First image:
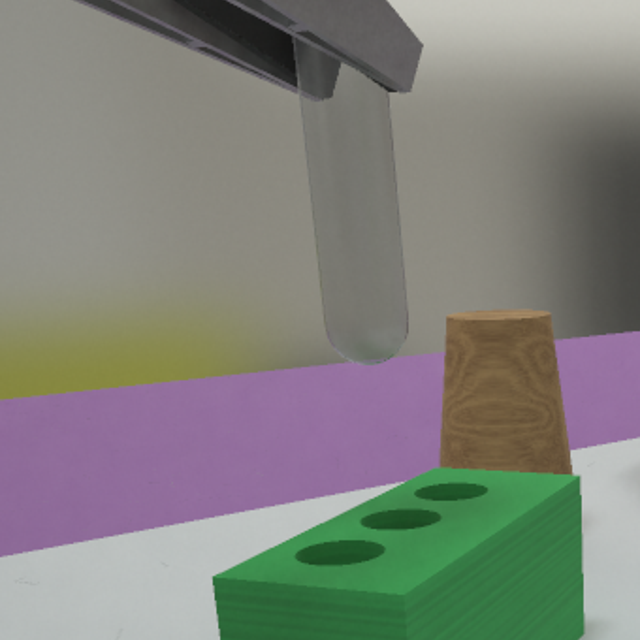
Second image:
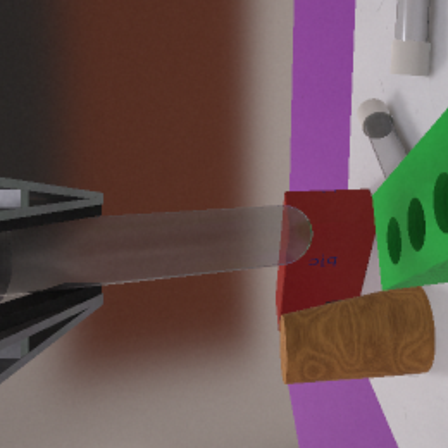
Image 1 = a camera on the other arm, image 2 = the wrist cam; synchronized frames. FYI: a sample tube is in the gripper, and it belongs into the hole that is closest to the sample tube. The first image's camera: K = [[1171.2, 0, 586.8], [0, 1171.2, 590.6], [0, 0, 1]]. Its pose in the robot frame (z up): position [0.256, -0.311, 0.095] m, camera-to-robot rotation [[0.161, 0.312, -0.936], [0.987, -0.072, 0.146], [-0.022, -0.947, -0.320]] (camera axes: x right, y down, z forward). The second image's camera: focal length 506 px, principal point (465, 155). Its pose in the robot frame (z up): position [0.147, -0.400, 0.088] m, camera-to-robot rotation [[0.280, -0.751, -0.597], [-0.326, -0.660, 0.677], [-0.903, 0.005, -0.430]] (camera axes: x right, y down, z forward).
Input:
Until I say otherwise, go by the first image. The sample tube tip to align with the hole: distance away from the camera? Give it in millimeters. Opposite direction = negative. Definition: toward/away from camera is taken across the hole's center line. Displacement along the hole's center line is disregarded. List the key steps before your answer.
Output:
The first image: leading end at (370, 363), hole at (400, 519)
The second image: leading end at (311, 232), hole at (415, 224)
Let g be the gap along the axis, d the offset away from the first image's camera, and s the offset to the right in the first image
s ≈ -3.2 mm
In the first image it looks 27.2 mm out along the axis: 0.97 g + 0.25 d = 27.2
In the second image it looks 0.3 mm across the axis (down is positive): 0.66 d - 0.75 s = 0.3
Solving: g = 28.9 mm, d = -3.2 mm
Final answer: +3.2

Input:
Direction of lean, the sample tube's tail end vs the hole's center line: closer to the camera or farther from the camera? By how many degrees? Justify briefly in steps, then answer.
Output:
If it were straight, the sample tube would be seen about 83° from end-on
It's seen about 83° from end-on
Its tail end leans 83 - 83 = 0°
Final answer: 0°

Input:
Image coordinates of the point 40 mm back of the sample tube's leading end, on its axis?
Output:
(346, 116)

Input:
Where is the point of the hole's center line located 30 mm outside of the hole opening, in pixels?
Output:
(388, 354)

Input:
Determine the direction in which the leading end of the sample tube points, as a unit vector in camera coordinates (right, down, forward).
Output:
[0.04, 0.95, 0.32]

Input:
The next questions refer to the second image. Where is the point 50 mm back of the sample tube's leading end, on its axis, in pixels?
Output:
(58, 254)

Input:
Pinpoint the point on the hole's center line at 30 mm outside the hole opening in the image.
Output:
(304, 231)

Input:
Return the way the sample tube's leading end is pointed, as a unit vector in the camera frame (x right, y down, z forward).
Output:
[0.90, -0.02, 0.44]

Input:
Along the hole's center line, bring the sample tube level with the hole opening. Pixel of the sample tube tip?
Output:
(421, 224)

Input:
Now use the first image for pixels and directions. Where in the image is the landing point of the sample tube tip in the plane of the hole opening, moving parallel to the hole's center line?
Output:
(383, 524)
